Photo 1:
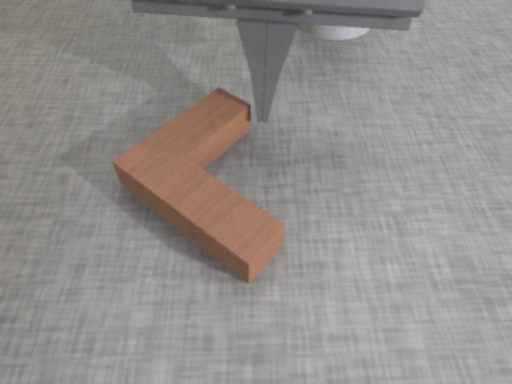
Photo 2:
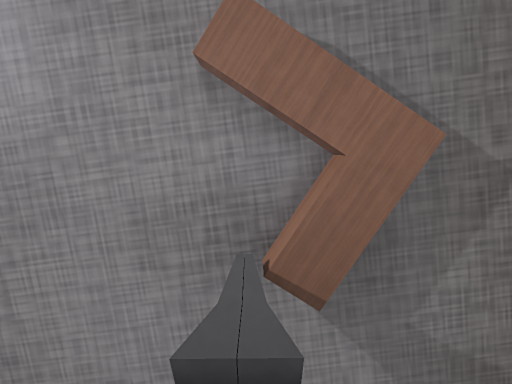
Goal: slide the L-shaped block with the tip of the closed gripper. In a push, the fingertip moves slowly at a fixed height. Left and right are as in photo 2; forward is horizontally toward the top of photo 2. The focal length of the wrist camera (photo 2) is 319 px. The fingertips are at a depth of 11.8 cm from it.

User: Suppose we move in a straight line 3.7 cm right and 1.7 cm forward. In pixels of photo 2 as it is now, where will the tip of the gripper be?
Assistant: (346, 215)

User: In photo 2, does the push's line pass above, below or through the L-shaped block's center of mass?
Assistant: Below it

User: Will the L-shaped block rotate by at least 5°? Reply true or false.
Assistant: true
